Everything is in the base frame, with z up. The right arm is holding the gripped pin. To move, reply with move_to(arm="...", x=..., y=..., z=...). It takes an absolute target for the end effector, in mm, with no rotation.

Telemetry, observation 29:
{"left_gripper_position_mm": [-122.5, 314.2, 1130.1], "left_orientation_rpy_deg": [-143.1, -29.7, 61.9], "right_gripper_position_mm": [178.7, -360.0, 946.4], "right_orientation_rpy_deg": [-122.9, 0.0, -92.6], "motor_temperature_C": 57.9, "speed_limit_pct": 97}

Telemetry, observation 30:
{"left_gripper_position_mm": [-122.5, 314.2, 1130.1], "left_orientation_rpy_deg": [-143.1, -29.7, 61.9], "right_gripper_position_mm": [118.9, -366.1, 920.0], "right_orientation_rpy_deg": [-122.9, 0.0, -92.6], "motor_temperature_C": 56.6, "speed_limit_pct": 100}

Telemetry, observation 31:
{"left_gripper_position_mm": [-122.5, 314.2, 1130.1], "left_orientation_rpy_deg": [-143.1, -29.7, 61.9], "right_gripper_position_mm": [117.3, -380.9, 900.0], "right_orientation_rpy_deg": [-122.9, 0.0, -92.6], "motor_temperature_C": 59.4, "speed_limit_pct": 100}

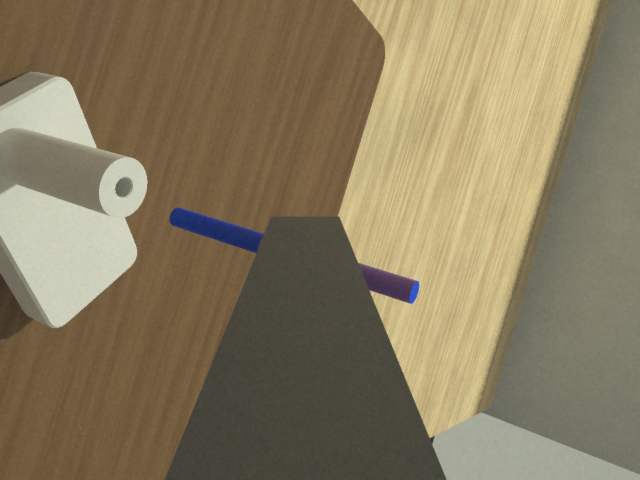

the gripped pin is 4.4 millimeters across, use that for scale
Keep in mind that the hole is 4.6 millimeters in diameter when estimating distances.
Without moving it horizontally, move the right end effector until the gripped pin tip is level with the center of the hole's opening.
move_to(arm="right", x=117.3, y=-380.9, z=888.1)
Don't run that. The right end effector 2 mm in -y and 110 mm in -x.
move_to(arm="right", x=7.3, y=-382.9, z=900.0)
